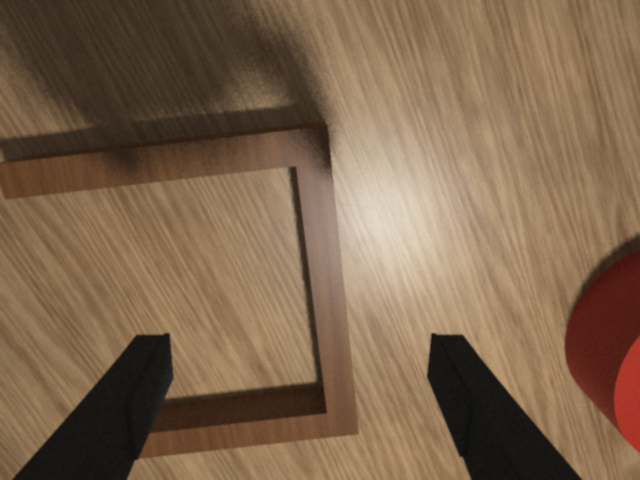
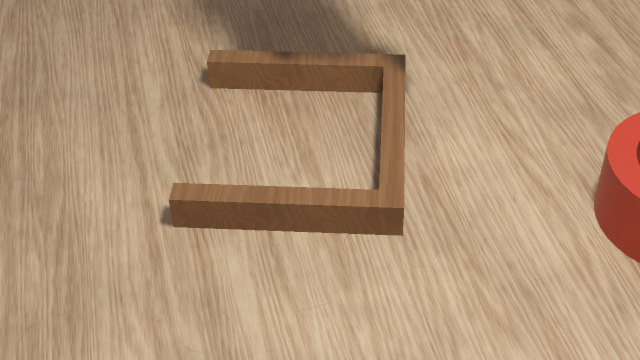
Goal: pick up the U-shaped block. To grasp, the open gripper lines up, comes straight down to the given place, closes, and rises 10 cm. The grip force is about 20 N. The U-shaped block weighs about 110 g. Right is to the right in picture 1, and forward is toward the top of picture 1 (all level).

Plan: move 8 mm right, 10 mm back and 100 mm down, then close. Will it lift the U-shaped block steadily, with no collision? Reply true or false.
false

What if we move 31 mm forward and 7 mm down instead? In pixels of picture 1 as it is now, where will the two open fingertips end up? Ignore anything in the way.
(167, 237) and (430, 239)

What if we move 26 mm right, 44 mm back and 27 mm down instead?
(278, 423) and (473, 422)
